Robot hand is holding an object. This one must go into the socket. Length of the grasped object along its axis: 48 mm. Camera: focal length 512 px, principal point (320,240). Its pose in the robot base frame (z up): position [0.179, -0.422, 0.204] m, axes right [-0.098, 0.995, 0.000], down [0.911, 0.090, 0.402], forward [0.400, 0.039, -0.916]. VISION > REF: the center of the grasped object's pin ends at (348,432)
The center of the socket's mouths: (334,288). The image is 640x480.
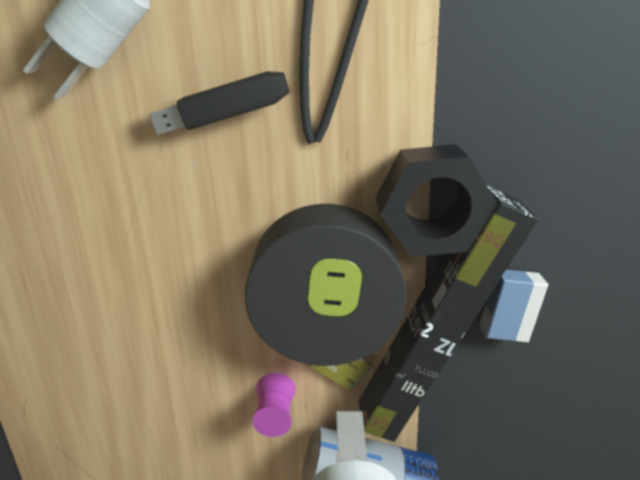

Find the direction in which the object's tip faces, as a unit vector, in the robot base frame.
[0.00, 0.00, -1.00]

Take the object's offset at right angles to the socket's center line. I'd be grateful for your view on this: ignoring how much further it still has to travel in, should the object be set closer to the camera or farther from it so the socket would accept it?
farther

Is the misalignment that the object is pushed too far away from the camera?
No

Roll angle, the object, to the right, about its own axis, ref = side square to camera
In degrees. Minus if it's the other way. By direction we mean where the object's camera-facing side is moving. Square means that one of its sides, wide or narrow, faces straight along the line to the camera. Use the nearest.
4

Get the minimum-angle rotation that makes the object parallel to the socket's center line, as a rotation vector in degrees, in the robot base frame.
[0, 0, 0]

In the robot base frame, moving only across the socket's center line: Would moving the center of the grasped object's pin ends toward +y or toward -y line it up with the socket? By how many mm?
1.3 mm -y

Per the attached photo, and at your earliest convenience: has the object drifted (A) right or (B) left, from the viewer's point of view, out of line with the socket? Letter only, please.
A

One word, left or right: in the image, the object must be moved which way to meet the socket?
left

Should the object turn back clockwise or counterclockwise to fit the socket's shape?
clockwise

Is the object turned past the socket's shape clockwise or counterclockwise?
counterclockwise

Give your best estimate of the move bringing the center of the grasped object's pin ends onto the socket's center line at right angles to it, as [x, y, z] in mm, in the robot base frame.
[2.9, -1.3, 0.0]

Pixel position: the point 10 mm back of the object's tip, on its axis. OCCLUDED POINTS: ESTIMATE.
(350,464)

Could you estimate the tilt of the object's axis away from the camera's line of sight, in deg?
44

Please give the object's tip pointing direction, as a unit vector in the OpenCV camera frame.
[0.00, -0.40, 0.92]

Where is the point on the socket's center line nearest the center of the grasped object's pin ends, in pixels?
(342,440)

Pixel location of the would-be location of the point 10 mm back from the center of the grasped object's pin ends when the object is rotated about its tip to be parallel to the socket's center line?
(350,464)

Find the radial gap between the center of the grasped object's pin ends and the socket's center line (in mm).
3.1
